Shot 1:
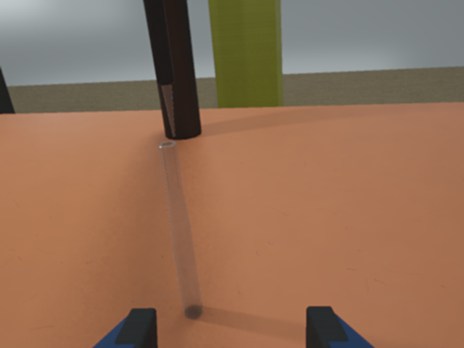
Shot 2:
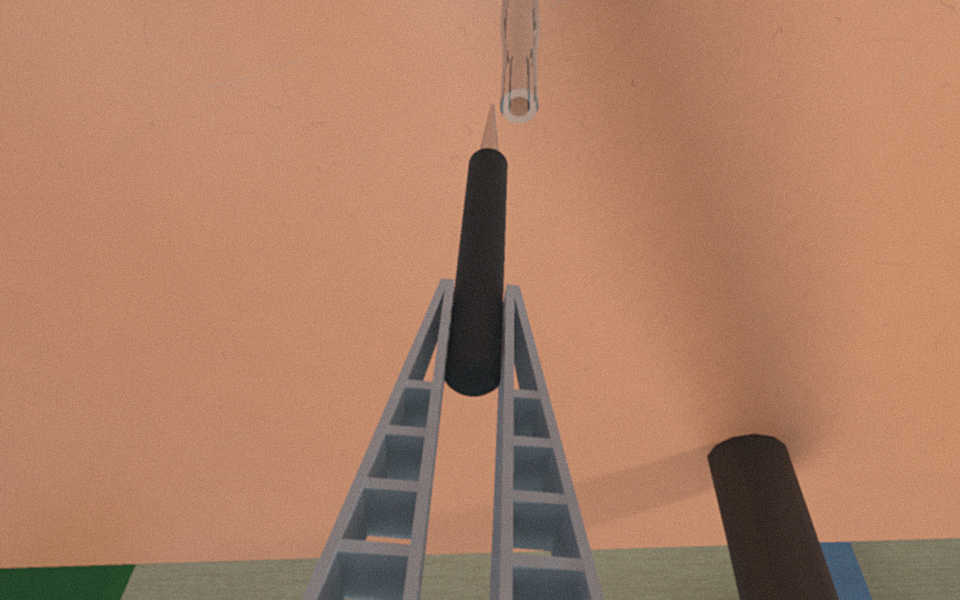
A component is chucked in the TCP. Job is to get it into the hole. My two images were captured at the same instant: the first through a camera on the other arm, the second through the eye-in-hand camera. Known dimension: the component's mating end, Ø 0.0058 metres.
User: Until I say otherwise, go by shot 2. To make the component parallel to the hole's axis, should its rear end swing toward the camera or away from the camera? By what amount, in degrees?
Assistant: 0°
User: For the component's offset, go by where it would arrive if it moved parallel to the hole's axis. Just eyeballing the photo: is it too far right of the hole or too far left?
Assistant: It's too far left.
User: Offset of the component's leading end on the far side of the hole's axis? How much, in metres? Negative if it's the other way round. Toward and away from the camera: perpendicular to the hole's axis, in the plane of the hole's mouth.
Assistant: -0.0034
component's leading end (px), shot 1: (174, 136)
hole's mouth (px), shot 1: (167, 143)
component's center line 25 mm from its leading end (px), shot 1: (167, 95)
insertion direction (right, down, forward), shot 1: [0.08, 0.91, 0.41]
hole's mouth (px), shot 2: (519, 106)
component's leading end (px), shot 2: (492, 105)
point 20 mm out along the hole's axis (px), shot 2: (518, 140)
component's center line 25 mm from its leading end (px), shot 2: (489, 150)
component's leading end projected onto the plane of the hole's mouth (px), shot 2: (493, 95)
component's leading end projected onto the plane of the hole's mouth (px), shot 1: (175, 146)
